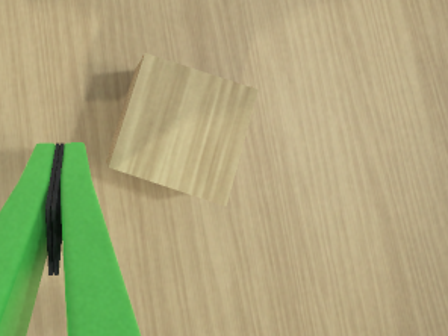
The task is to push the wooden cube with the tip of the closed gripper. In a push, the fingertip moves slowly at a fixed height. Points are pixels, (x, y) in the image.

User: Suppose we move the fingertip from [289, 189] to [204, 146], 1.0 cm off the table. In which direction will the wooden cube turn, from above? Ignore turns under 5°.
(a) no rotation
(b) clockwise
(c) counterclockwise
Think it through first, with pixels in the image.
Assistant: In the image, it goes mostly left.
The center of mass is at [174, 129].
The push's line passes through the center of mass.
Pushing left, through the center of mass, slides it with almost no turn.
Answer: a
